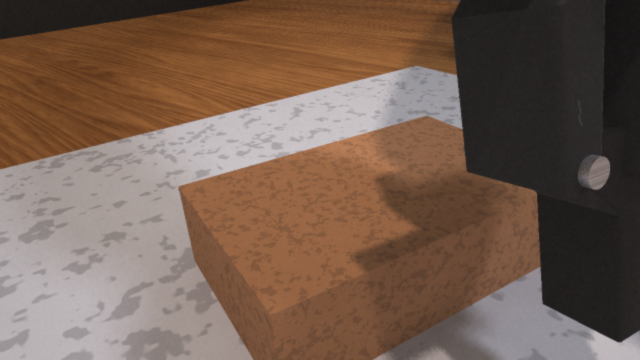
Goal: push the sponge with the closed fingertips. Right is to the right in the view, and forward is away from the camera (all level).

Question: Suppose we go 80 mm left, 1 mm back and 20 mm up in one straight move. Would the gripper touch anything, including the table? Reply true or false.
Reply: false
